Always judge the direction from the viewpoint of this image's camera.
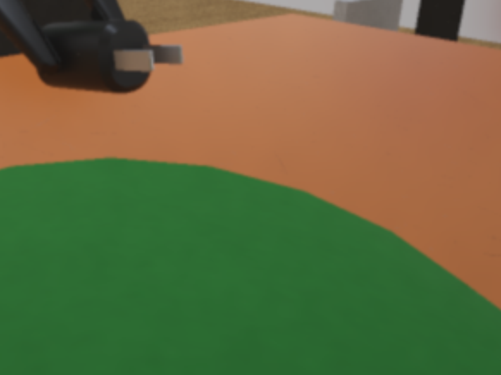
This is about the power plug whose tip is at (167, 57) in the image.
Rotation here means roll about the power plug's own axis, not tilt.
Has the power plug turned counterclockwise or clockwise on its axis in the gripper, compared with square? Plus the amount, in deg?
6 degrees clockwise
